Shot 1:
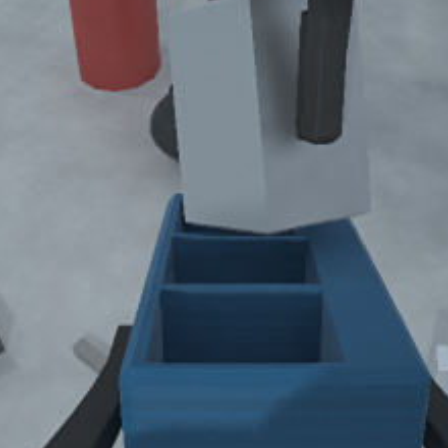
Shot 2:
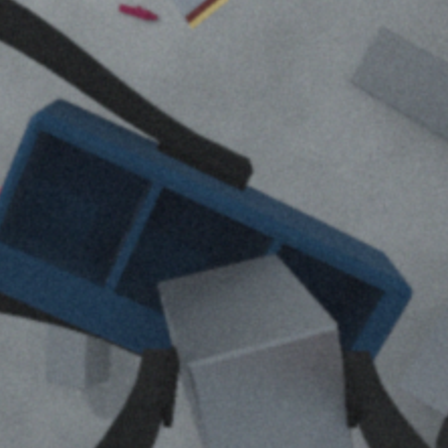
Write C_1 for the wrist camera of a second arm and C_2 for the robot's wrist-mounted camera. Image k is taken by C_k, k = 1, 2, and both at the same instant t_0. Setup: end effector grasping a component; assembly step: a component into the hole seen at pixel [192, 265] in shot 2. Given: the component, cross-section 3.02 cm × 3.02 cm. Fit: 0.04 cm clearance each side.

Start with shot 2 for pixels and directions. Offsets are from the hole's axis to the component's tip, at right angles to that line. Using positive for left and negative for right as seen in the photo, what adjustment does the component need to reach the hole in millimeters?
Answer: +8.0 mm
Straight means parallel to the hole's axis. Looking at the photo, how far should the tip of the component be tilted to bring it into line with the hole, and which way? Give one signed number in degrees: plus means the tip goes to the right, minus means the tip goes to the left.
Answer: 9°
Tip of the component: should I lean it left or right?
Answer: Right.
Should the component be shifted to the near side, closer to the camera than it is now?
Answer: Yes
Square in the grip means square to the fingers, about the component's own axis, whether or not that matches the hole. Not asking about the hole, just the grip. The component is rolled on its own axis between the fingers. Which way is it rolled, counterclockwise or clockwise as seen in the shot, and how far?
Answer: Counterclockwise, 12°
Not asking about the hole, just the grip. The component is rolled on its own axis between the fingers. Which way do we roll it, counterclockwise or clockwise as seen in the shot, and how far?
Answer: Clockwise, 12°
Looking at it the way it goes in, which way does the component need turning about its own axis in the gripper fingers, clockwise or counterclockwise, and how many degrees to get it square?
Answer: 12° clockwise
